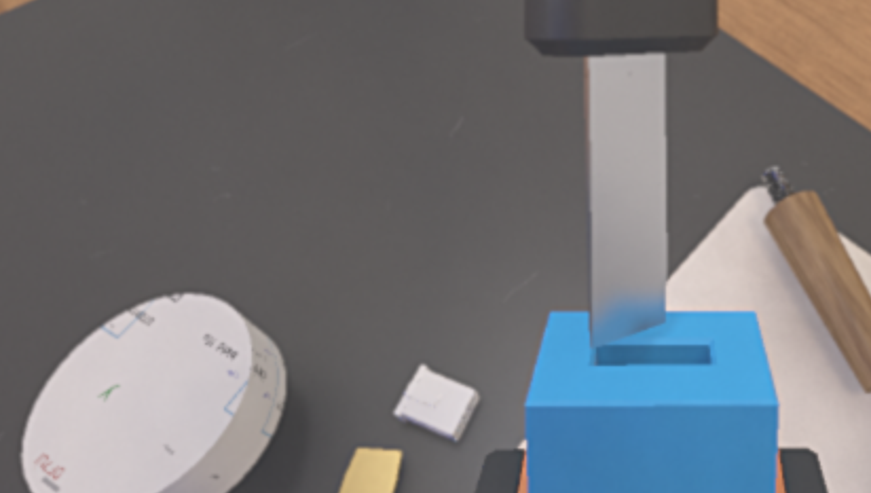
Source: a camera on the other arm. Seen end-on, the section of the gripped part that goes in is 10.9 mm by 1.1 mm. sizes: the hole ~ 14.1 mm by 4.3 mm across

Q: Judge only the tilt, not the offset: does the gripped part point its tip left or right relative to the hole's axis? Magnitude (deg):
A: 1 deg right

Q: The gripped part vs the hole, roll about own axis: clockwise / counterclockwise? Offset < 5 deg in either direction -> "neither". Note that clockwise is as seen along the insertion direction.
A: Counterclockwise

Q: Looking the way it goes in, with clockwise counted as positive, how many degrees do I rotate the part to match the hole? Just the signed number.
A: +37

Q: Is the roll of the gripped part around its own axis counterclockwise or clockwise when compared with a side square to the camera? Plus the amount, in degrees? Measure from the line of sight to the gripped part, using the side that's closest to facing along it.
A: 35 deg counterclockwise

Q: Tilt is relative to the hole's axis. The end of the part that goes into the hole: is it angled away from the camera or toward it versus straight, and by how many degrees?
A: Toward the camera, 8°

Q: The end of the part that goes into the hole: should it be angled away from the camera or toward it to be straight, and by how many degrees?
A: Away from the camera, 8°
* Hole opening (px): (653, 351)
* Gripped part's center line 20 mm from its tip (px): (627, 170)
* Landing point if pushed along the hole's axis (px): (629, 351)
